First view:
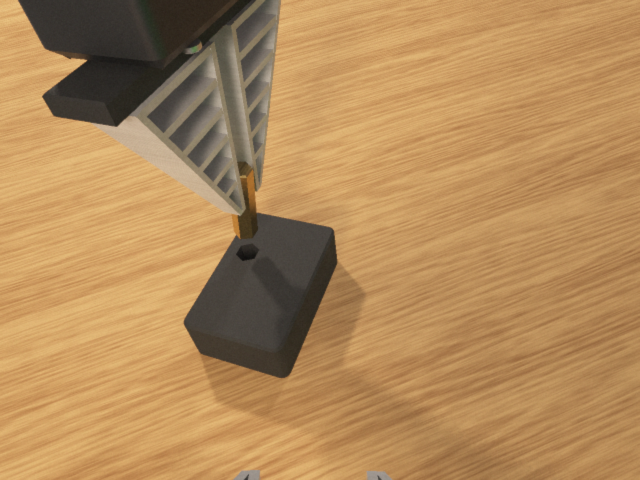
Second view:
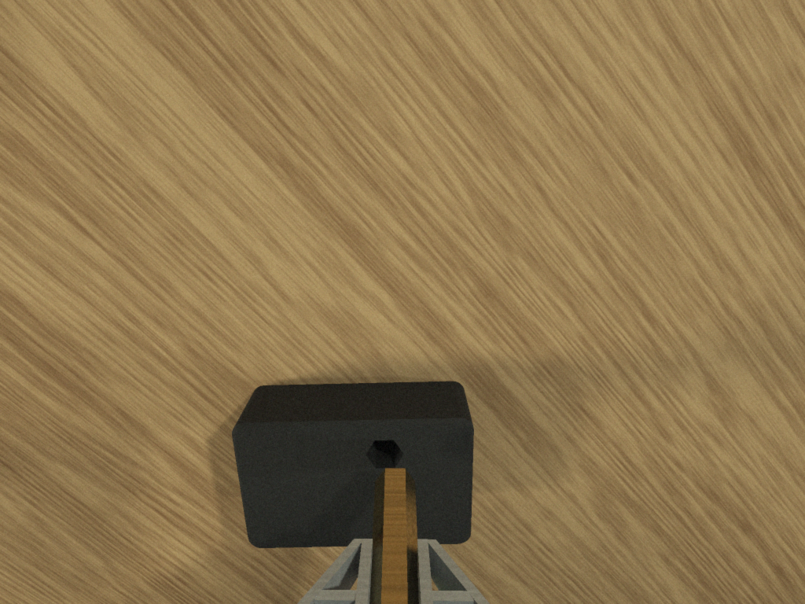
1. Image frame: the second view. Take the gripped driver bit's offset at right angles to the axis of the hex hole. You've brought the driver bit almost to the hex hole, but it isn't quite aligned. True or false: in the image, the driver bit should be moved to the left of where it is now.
True
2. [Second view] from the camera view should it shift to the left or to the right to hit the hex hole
to the left
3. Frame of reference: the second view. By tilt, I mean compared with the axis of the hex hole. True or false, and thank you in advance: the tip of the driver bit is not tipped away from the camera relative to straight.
True
